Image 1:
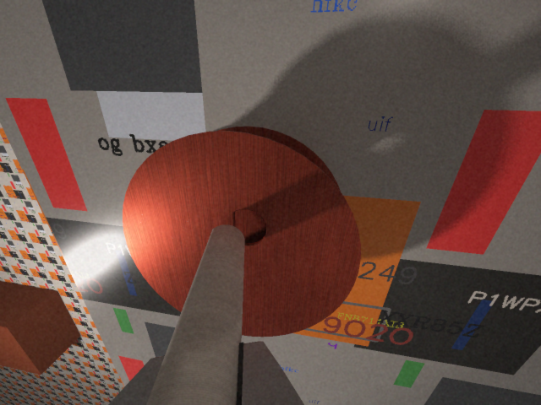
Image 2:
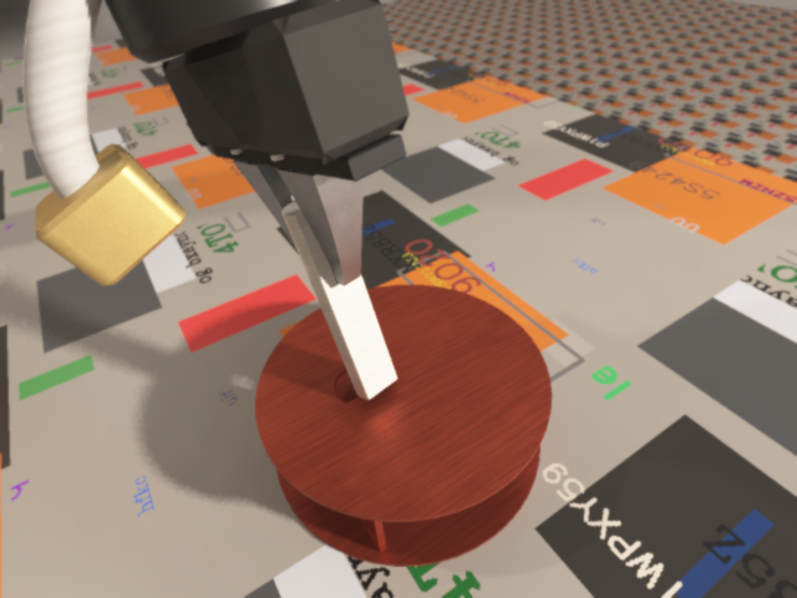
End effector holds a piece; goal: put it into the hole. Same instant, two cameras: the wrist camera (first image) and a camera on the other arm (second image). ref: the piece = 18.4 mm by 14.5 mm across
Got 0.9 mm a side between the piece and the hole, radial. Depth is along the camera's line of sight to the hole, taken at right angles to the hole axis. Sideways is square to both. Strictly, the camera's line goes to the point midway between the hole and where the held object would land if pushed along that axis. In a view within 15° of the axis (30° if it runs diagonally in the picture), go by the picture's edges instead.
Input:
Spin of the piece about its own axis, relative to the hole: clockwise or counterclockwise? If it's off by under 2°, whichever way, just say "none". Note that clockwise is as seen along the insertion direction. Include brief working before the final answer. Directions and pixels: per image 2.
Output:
Across its tip, its midline runs from [359, 396] to [392, 371]
Matched to the hole, that would run from [358, 395] to [394, 372]
So it's rolled about 7° counterclockwise
Answer: Counterclockwise
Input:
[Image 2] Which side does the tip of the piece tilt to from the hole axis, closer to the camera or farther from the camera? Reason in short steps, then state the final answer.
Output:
If it were straight, the piece would be seen about 40° from end-on
It's seen about 51° from end-on
Its back end leans 51 - 40 = 11° farther from the camera, so its tip points closer to the camera
Answer: Closer
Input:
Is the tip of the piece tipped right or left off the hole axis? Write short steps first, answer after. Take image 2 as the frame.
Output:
Tip at [376, 383]
30 mm back along its center line: [354, 327]
If it were straight, that would be at [369, 333]
The difference has a component of 13.3 px left
At about 2.57 px/mm, that's 13.3 / 2.57 = 5.2 mm
Its back end leans asin(5.2 / 30) = 10° that way, so its tip points right
Answer: Right
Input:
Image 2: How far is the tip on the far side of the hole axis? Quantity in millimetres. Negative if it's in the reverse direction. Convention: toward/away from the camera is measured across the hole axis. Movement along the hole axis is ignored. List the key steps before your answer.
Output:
Image 2: tip at [376, 383], hole at [356, 384]
Image 1: tip at [226, 241], hole at [246, 228]
Let g be the gap along the axis, d the offset away from image 2's camera, and s the offset to the right in image 2
s ≈ 8.7 mm
In image 2 it looks -1.4 mm out along the axis: 0.65 g + 0.76 d - 0.02 s = -1.4
In image 1 it looks -6.0 mm across the axis (right is positive): 1.0 d + 0.01 s = -6.0
Solving: g = 5.2 mm, d = -6.1 mm
Answer: -6.1
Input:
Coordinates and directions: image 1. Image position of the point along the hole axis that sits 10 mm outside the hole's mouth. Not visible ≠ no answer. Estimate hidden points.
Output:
[240, 239]
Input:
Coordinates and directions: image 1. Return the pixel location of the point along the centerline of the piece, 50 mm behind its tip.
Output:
[205, 340]
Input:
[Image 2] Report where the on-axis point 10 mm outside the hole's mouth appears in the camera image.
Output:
[353, 369]
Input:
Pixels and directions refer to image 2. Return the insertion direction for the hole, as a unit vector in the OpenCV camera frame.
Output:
[0.06, 0.76, 0.65]
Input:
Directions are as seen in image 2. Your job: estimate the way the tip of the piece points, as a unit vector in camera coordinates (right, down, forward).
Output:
[0.26, 0.82, 0.50]
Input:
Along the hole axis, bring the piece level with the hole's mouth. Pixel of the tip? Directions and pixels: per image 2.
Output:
[377, 391]
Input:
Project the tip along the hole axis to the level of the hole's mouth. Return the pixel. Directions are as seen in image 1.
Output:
[229, 235]
